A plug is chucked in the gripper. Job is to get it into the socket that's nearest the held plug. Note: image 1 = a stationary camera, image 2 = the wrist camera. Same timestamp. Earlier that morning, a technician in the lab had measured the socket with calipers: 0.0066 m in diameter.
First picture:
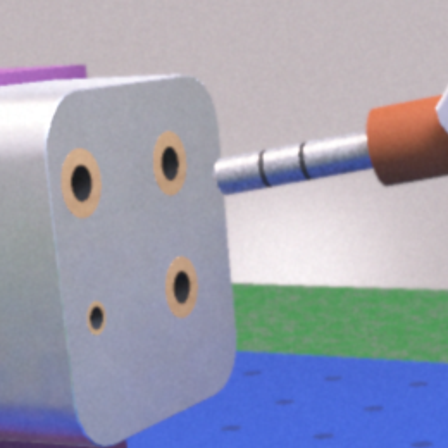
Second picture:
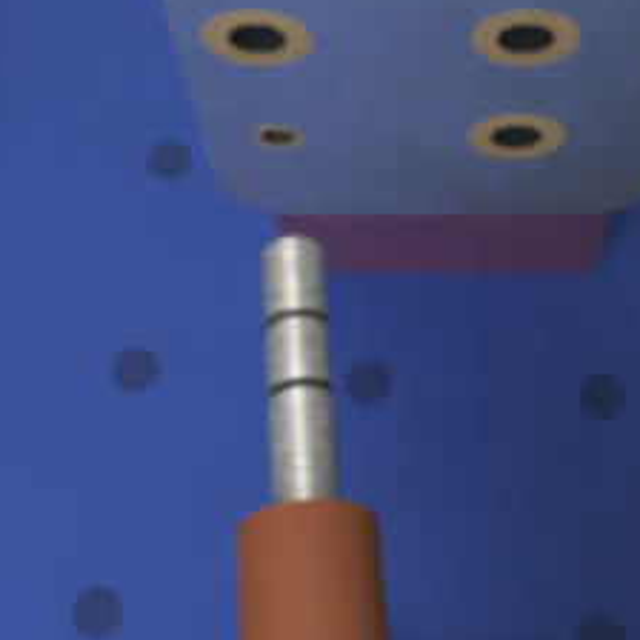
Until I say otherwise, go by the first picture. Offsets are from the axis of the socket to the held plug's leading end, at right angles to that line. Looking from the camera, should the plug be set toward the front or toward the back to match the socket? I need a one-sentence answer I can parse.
It should be set toward the front.
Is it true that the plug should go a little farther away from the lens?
No
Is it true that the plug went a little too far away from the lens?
Yes
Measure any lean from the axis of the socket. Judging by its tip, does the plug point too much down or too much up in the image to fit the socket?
down
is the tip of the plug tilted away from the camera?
no
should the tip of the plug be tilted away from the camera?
yes
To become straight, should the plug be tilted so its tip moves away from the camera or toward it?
It should be tilted so its tip moves away from the camera.
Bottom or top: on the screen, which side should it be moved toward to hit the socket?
bottom
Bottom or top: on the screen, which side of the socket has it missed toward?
top
